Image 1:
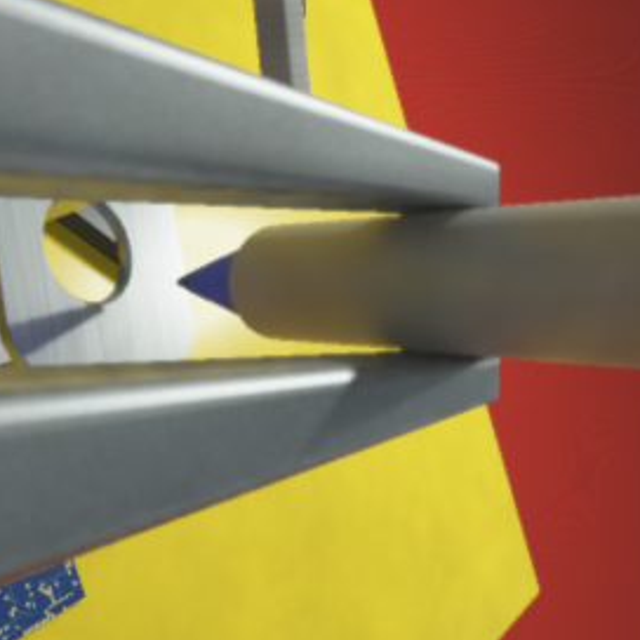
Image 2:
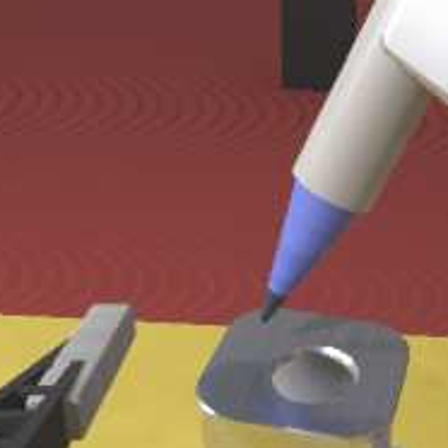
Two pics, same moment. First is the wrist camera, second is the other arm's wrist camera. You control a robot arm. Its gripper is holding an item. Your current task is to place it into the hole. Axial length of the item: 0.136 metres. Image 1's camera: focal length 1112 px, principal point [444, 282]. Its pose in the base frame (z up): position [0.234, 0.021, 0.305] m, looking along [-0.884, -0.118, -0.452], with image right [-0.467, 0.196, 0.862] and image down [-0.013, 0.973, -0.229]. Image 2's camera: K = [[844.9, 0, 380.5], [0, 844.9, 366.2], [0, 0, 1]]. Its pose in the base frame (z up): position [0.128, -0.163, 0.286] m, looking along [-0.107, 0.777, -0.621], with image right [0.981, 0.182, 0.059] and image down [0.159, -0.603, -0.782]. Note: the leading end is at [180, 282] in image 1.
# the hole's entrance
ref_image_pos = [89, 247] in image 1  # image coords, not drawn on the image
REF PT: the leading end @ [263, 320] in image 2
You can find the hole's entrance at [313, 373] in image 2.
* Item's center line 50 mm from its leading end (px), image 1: [334, 282]
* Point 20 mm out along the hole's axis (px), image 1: [176, 218]
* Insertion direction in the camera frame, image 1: [-0.86, 0.23, 0.45]
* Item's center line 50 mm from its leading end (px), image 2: [365, 125]
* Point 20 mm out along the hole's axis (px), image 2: [314, 299]
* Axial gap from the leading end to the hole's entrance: 7 mm
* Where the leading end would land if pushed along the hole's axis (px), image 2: [264, 344]
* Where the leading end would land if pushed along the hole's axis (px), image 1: [151, 290]
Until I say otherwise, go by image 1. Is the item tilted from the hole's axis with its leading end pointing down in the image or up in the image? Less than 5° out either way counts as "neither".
Up
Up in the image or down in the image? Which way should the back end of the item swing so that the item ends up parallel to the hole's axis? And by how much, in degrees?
Up, 7°
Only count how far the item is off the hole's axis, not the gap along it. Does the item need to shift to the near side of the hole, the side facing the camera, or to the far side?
near
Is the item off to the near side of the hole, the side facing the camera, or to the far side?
far
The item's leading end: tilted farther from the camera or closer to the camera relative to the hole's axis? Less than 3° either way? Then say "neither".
Farther
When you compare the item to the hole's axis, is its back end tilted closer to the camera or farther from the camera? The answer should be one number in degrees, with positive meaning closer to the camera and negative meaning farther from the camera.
26
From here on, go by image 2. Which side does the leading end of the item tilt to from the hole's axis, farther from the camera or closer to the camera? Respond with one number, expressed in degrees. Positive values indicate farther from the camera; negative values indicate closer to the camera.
-6
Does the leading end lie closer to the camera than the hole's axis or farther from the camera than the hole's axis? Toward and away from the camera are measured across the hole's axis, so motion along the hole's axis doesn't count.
Farther
